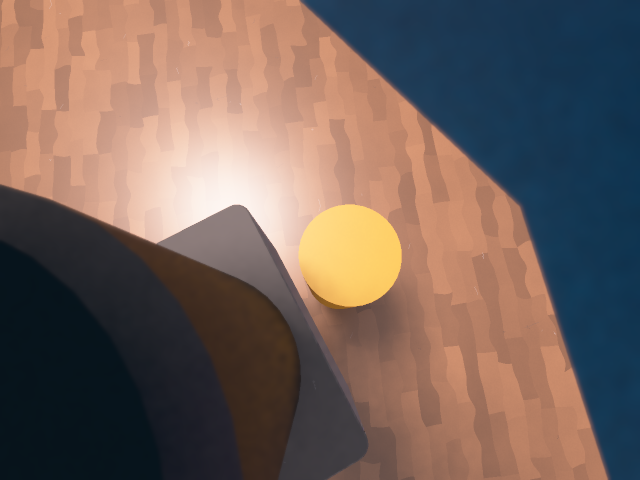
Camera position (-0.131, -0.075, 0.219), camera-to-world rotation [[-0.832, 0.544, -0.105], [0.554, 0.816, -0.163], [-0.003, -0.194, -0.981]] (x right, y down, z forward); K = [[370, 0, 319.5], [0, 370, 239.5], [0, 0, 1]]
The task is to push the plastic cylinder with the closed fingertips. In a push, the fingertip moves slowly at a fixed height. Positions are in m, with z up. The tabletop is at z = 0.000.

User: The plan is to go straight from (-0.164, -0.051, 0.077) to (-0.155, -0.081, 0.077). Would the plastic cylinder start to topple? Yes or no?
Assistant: Yes
